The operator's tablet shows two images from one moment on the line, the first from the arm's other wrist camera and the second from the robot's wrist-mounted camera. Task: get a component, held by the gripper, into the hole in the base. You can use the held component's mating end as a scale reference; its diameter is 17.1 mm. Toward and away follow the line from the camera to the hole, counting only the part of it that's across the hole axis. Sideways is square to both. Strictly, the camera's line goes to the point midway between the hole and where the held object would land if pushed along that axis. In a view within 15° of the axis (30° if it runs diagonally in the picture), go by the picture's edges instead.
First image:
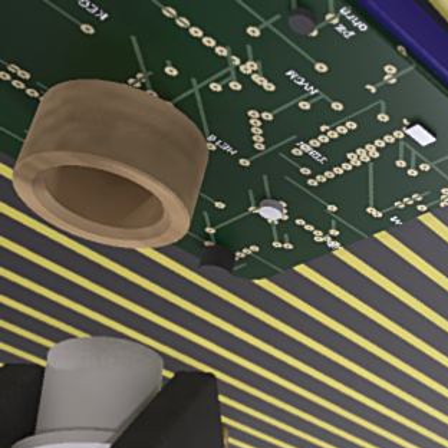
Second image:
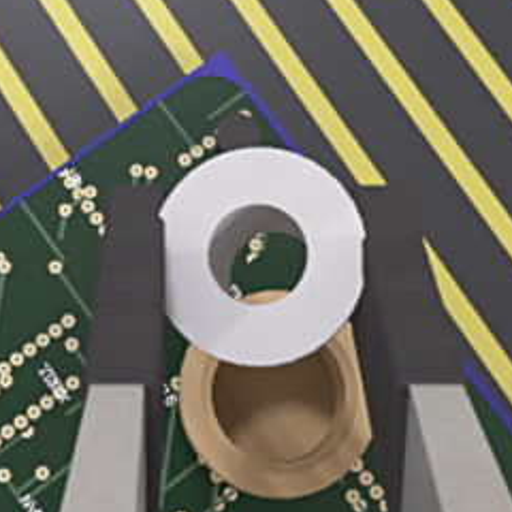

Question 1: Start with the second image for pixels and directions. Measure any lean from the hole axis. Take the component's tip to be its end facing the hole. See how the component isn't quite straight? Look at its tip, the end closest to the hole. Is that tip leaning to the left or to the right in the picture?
Right
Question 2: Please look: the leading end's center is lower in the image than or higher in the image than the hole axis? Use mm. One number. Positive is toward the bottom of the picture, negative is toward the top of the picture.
-12.4
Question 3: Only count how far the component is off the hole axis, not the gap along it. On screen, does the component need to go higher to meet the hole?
No
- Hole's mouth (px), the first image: [103, 205]
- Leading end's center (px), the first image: [106, 360]
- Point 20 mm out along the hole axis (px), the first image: [68, 308]
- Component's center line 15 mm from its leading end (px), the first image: [96, 443]
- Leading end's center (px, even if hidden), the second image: [274, 276]
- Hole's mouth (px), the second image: [279, 392]
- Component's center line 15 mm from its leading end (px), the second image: [261, 259]
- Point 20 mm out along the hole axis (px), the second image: [289, 384]
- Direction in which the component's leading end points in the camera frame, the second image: [0.15, 0.29, 0.95]
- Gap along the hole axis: 22.9 mm
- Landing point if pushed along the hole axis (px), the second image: [265, 298]
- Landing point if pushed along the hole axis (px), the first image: [141, 246]
